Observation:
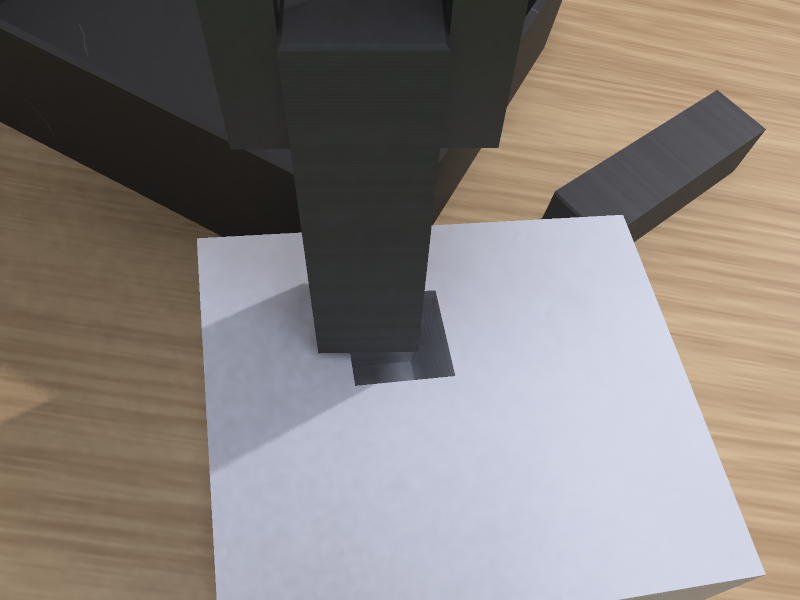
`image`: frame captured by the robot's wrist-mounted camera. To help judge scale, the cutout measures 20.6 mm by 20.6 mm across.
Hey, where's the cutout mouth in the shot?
[397, 335]
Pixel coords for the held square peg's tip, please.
[367, 310]
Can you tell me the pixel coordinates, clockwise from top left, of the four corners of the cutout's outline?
[340, 297], [435, 290], [455, 376], [355, 385]
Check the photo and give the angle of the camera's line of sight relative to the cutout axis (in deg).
30
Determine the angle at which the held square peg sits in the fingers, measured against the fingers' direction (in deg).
0
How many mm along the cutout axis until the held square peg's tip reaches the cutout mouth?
2.9 mm
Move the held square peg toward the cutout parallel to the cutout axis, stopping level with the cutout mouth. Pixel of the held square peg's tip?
[366, 317]
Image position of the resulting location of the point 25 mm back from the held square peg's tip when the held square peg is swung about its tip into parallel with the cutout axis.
[383, 239]
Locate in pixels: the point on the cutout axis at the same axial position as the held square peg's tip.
[399, 329]
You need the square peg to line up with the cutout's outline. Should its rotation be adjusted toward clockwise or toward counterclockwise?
It should be adjusted toward counterclockwise.
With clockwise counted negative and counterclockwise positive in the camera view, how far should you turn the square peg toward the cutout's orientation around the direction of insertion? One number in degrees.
+8°
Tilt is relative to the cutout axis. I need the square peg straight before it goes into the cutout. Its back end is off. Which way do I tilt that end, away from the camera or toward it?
Away from the camera.
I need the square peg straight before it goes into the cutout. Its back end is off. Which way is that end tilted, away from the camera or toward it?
Toward the camera.
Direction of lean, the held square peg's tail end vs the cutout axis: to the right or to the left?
Left
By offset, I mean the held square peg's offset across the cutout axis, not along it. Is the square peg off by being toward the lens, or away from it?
Away from the lens, 2.4 mm.
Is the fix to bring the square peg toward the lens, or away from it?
Toward the lens, 2.4 mm.
